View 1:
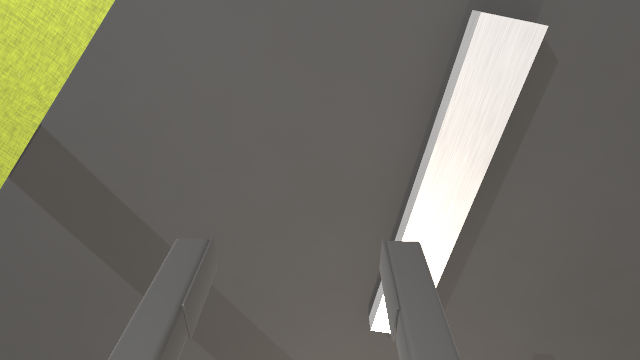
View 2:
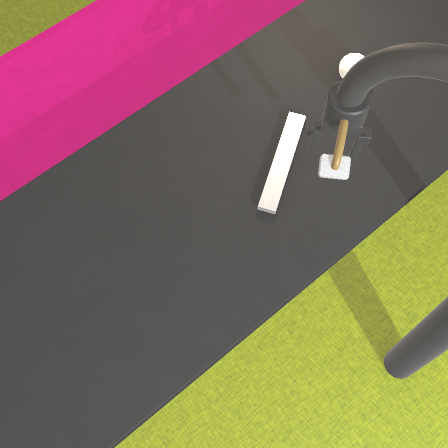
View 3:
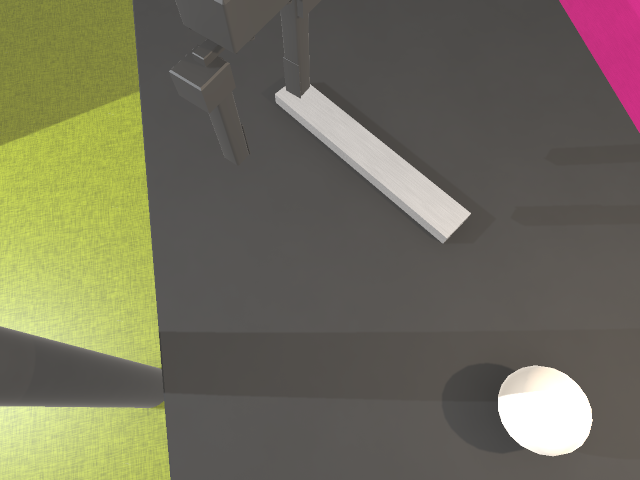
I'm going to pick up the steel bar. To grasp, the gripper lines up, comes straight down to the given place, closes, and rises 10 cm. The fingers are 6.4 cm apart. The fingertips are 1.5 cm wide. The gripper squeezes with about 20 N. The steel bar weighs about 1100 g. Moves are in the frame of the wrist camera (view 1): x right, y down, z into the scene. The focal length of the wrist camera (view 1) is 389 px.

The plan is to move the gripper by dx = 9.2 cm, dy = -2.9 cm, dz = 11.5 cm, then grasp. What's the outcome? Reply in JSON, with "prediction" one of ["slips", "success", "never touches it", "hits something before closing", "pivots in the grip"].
{"prediction": "pivots in the grip"}

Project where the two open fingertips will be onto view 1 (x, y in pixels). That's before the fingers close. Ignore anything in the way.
(394, 178) and (488, 179)

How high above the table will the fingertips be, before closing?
0.6 cm

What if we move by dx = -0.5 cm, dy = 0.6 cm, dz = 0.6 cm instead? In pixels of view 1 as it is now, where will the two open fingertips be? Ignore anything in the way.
(209, 263) and (366, 265)

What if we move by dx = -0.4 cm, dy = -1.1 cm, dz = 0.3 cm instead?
(209, 223) and (370, 225)
